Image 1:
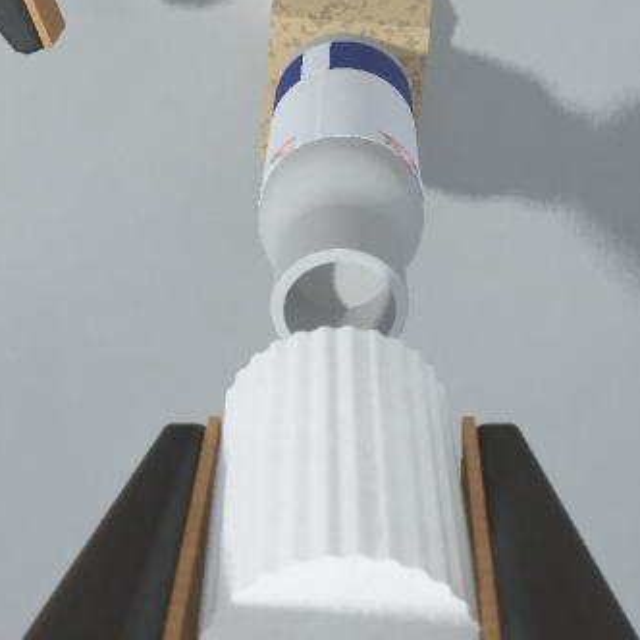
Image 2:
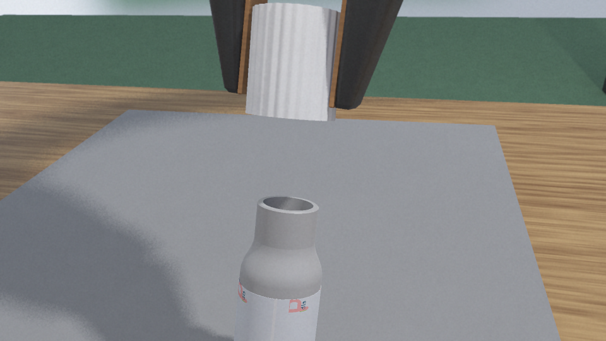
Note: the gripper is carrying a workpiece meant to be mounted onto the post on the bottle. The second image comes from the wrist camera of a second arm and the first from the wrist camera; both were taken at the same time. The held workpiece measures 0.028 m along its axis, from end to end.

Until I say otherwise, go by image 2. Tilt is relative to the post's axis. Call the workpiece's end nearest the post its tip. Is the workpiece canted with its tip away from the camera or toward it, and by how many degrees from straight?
Tip toward the camera, 2°

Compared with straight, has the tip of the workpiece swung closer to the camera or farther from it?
closer

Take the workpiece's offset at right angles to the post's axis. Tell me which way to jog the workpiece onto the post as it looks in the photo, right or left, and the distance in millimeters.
Right, 2 millimeters

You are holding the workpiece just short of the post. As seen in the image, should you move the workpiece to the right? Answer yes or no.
Yes

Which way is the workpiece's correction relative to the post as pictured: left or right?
Right

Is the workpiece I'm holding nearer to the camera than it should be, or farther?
It's nearer than it should be.

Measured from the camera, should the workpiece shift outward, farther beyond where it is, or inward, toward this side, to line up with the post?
Outward

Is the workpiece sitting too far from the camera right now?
No
